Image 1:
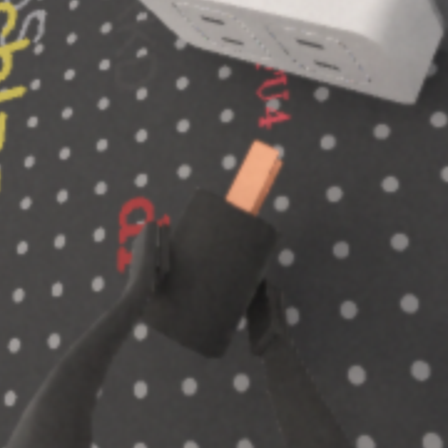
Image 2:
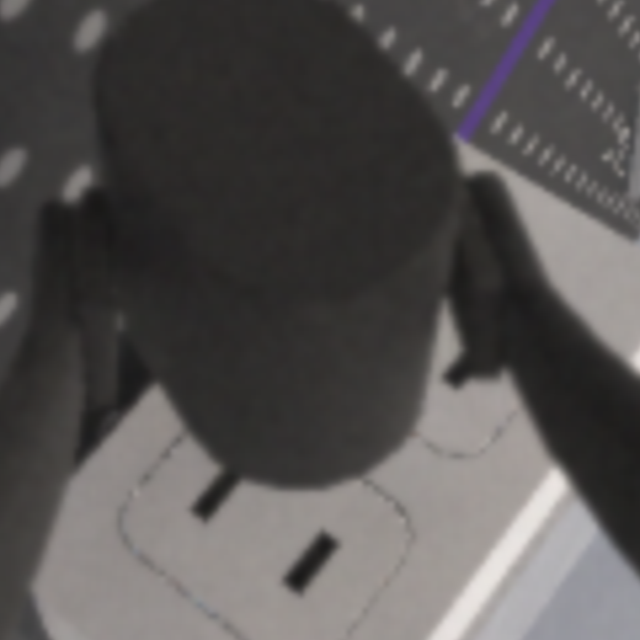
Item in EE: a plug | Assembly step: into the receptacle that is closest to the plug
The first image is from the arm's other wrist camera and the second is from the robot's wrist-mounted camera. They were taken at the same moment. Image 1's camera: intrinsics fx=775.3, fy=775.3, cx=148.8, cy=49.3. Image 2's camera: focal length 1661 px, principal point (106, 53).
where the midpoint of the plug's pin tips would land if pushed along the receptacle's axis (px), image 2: (274, 516)

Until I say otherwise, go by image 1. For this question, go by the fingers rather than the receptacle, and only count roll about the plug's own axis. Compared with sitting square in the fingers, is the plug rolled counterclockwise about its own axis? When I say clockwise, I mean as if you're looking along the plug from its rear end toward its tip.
yes
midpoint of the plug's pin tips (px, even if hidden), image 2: (267, 414)

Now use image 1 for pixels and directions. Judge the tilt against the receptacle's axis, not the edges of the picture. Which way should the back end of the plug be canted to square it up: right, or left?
It should be canted right.

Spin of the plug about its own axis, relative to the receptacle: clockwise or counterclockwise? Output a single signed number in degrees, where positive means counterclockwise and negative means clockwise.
-21

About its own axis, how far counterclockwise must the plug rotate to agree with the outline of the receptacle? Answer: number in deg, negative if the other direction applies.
21
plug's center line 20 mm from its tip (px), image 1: (232, 225)
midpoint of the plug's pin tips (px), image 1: (269, 151)
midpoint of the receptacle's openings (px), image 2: (263, 526)
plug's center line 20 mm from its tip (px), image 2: (269, 311)
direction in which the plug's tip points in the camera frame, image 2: [0.07, 0.62, 0.78]

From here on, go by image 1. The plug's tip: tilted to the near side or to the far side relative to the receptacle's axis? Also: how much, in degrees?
near side, 1°
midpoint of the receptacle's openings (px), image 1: (318, 55)
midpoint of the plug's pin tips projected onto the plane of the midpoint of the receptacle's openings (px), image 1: (312, 53)
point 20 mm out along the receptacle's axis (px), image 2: (258, 454)
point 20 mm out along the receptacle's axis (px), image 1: (287, 126)
